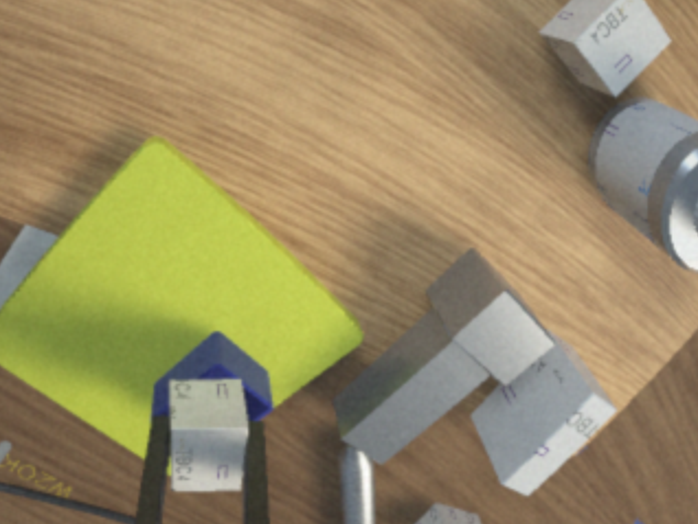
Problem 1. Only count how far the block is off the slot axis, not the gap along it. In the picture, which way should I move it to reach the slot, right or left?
right
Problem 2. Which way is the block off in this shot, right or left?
It's off to the left.
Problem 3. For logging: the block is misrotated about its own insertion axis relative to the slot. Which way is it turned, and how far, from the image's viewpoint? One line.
counterclockwise 41.6 degrees
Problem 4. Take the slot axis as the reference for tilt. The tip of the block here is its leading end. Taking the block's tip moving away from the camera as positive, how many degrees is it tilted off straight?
-4.0°
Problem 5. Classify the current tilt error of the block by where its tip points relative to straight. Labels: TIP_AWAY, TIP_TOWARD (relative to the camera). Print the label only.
TIP_TOWARD
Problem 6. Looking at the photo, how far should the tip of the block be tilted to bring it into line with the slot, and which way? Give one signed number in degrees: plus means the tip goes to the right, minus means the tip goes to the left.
3.6°
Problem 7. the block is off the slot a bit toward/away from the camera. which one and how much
toward, 3.8 mm
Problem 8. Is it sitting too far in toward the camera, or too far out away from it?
Too far in toward the camera
